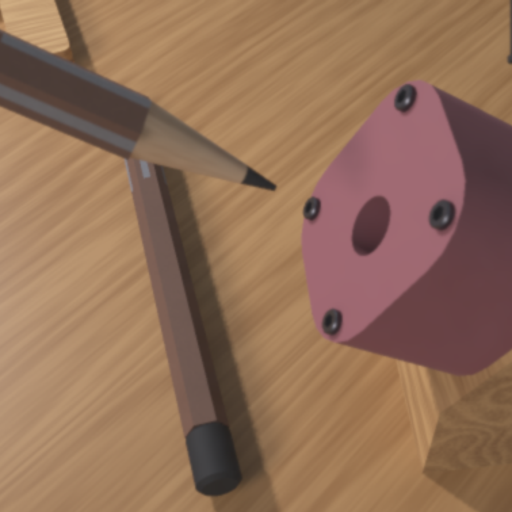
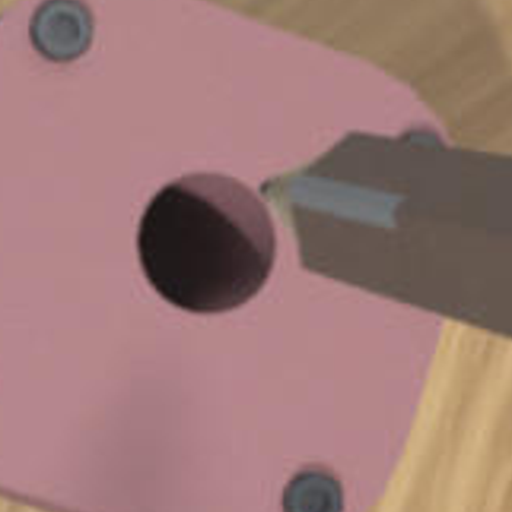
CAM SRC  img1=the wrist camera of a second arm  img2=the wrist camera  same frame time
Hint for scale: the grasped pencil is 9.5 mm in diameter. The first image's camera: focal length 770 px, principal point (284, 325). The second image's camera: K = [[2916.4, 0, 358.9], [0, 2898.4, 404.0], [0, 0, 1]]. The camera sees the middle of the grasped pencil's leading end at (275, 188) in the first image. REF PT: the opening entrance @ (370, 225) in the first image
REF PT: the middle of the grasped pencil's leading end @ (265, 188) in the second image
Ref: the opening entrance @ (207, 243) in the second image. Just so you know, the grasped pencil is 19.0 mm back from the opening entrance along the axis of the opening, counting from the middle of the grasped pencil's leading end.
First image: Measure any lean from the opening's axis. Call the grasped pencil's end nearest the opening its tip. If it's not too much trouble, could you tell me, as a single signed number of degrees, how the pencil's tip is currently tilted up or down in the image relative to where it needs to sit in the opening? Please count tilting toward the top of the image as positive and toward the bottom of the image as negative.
-3°
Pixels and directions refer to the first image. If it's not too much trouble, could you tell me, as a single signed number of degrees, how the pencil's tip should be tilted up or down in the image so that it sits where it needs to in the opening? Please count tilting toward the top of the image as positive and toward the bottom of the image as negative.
+3°
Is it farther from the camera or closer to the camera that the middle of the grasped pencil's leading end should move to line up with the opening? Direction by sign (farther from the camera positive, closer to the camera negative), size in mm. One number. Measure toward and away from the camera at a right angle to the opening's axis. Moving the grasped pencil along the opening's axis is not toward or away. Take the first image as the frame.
2.7
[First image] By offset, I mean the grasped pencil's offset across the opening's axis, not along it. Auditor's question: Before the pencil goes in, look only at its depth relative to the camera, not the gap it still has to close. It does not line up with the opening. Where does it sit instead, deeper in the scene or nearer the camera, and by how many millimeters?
Nearer the camera, 2.7 mm
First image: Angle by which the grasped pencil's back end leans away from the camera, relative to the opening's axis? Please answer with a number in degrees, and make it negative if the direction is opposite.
7
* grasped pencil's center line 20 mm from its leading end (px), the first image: (144, 130)
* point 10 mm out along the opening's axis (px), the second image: (245, 235)
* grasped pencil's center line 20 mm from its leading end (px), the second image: (359, 212)
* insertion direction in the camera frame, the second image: [-0.31, 0.00, 0.95]
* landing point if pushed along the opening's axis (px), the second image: (190, 208)
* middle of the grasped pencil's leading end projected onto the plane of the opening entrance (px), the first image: (379, 227)
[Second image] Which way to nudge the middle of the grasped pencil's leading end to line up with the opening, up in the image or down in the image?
down
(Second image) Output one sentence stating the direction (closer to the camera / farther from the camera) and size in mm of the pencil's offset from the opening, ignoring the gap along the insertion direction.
The pencil is 0.6 mm closer to the camera.
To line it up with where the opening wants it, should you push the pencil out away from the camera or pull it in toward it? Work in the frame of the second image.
Push out
